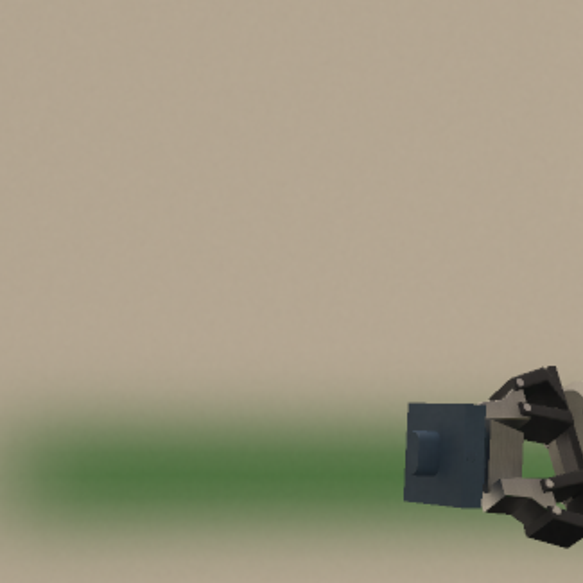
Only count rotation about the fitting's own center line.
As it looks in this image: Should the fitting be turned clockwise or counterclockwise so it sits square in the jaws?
counterclockwise

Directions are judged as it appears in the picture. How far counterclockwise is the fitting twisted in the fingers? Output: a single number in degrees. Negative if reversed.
-27.5
